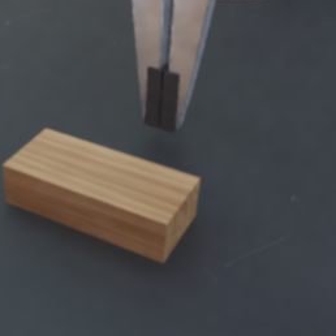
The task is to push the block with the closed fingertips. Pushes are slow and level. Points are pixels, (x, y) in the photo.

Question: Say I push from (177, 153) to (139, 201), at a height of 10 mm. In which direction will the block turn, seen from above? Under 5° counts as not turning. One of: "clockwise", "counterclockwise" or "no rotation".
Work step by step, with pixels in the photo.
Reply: In the photo, it goes mostly down.
The center of mass is at (99, 190).
The push's line passes right of the center of mass.
Pushing down, right of the center of mass, turns it clockwise.
Answer: clockwise
